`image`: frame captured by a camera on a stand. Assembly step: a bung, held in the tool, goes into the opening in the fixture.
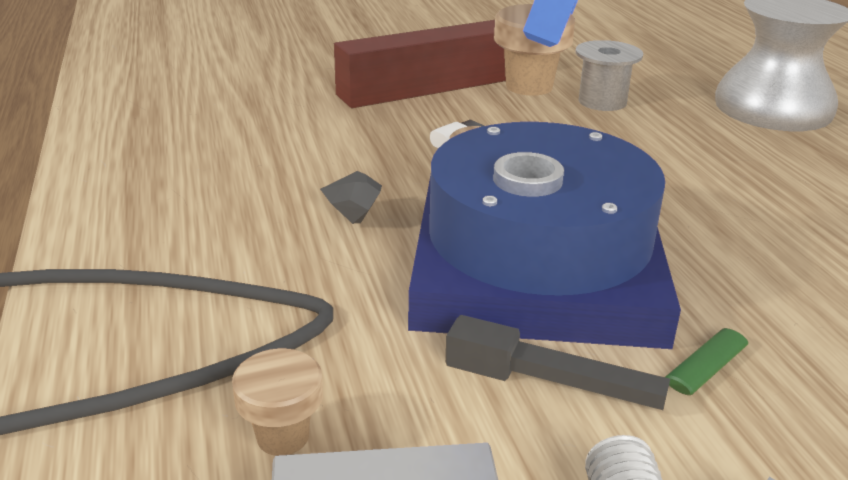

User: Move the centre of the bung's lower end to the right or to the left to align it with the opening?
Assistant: right
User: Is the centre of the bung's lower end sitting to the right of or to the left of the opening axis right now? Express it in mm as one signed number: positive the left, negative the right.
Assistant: +2.5
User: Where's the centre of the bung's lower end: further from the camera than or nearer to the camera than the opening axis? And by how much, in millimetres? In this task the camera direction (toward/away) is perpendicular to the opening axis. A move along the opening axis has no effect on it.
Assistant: 3.4 mm nearer
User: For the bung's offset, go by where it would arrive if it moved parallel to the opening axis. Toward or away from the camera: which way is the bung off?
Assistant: Toward the camera
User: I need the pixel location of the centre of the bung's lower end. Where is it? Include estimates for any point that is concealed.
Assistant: [529, 86]
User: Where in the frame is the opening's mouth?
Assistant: [529, 166]
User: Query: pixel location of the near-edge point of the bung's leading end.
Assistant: [528, 95]
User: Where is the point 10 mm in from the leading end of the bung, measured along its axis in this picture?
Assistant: [531, 59]
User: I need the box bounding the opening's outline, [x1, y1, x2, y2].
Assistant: [503, 155, 554, 178]
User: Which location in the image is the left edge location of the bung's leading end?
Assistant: [506, 85]
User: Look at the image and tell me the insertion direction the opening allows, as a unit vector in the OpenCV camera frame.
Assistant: [-0.02, 0.85, 0.52]
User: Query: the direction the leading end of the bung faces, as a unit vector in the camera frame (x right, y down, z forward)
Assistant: [-0.02, 0.85, 0.52]
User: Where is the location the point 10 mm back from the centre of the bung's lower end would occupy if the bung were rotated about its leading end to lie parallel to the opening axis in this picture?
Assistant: [531, 59]
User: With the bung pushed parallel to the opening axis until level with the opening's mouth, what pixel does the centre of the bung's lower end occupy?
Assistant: [522, 170]
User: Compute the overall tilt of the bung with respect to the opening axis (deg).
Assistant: 0
